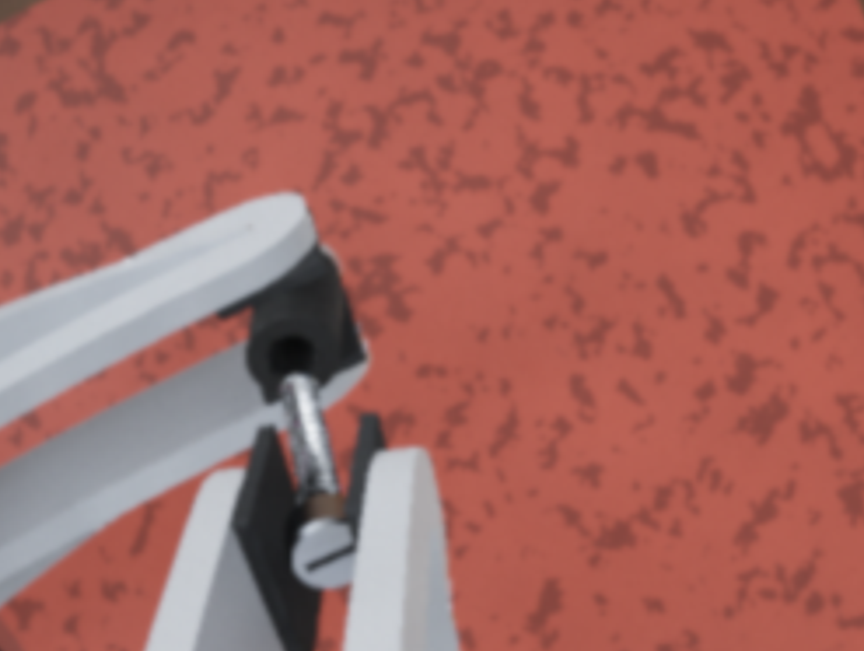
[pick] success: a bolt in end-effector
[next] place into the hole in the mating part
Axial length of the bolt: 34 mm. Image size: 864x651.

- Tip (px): (299, 389)
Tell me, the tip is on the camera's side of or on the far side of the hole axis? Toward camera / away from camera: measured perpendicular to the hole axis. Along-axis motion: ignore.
Far side
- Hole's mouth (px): (292, 358)
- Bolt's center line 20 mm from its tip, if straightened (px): (294, 484)
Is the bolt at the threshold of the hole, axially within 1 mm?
Yes
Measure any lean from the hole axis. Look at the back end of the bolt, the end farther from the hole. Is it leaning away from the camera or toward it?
Toward it
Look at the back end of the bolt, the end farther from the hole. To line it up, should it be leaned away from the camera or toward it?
Away
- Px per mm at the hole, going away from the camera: 6.7
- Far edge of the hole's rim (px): (291, 379)
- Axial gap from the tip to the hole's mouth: 0.6 mm
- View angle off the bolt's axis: 31.1°
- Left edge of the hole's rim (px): (267, 357)
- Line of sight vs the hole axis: 30.9°
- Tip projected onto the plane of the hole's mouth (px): (299, 386)
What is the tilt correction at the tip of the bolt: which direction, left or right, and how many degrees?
Right, 7.3°
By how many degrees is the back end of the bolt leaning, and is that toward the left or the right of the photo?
7.3°, toward the right.
